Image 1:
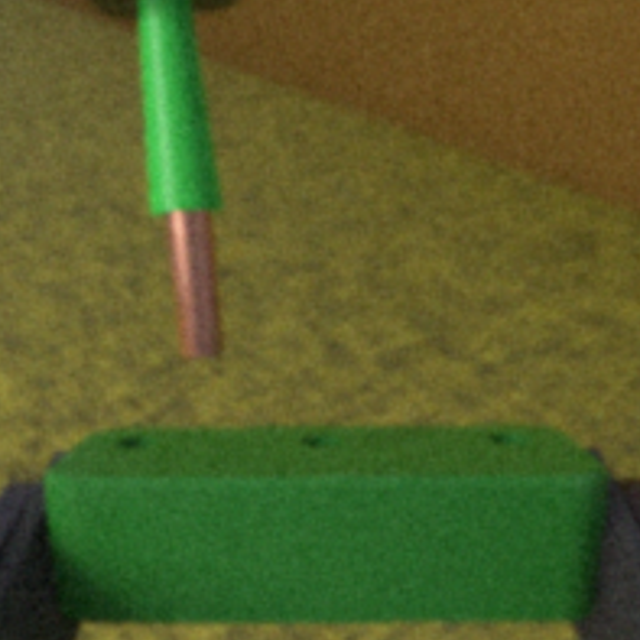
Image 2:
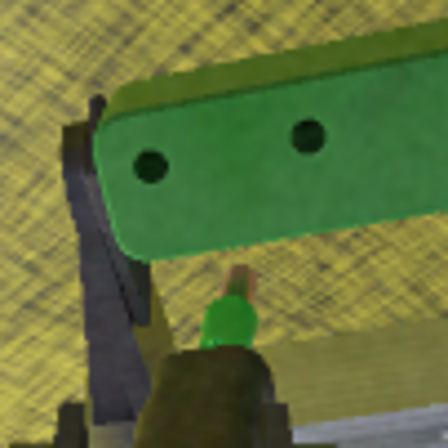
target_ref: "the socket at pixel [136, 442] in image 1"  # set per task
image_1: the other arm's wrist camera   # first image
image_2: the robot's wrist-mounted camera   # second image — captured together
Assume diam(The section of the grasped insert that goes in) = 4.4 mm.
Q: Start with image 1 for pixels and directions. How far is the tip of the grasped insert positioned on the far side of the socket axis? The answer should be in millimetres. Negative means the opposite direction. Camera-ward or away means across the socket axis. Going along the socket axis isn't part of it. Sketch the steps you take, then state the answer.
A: Image 1: tip at x=203, y=355, socket at x=136, y=442
Image 2: tip at x=241, y=278, socket at x=150, y=166
Let g be the gap along the axis, d the offset away from image 1's camera, and s the offset to the right in image 1
s ≈ 7.7 mm
In image 1 it looks 8.1 mm out along the axis: 0.97 g + 0.26 d - 0.01 s = 8.1
In image 2 it looks 11.1 mm out along the axis: 0.34 g - 0.74 d - 0.58 s = 11.1
Solving: g = 12.5 mm, d = -15.3 mm
So: -15.3
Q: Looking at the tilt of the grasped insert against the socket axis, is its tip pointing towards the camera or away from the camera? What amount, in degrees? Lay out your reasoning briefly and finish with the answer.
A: If it were straight, the grasped insert would be seen about 81° from end-on
It's seen about 85° from end-on
Its tail end leans 85 - 81 = 4° away from the camera, so its tip points towards the camera
So: 4° towards
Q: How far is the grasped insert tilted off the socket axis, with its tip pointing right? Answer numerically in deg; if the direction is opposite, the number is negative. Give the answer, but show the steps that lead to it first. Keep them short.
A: Tip at x=203, y=355
30 mm back along its center line: x=167, y=24
If it were straight, that would be at x=186, y=18
The difference has a component of 18.8 px left
At about 11.32 px/mm, that's 18.8 / 11.32 = 1.7 mm
Its tail end leans asin(1.7 / 30) = 3° that way, so its tip points right
So: 3
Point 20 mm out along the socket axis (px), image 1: x=123, y=271
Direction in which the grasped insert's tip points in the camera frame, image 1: [0.08, 0.97, 0.22]
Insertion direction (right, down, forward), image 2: [0.06, -0.51, 0.86]
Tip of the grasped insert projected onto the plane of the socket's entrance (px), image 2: x=242, y=240
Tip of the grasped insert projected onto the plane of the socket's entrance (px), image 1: x=209, y=475
